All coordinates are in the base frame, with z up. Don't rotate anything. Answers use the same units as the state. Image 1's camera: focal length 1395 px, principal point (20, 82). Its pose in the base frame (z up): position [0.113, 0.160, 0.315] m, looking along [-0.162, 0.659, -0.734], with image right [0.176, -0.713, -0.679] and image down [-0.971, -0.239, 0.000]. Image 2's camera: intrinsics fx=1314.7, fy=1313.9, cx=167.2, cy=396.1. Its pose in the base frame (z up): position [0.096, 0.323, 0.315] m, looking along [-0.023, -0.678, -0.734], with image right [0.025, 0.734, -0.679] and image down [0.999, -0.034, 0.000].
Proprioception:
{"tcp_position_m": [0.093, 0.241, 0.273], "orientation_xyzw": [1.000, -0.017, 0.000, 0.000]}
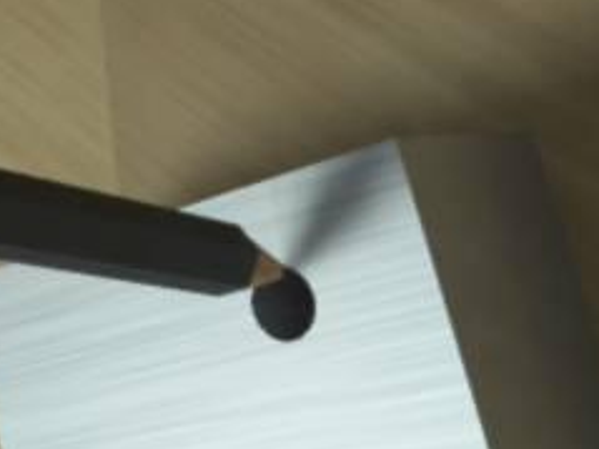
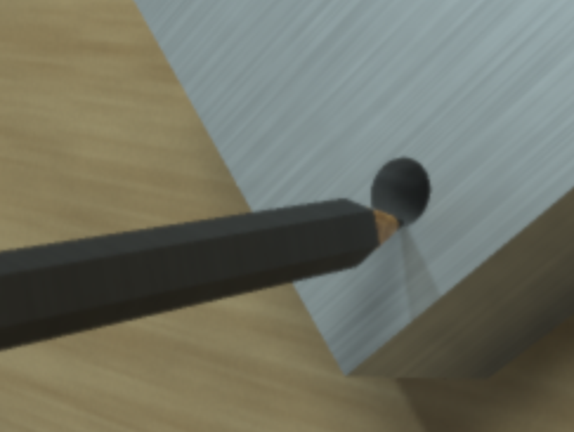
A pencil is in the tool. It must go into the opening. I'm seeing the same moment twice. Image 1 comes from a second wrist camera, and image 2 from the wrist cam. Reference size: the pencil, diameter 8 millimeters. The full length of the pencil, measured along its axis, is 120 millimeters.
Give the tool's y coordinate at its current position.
0.241 m
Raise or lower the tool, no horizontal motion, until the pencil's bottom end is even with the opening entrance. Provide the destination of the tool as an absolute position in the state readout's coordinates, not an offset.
[0.093, 0.241, 0.273]
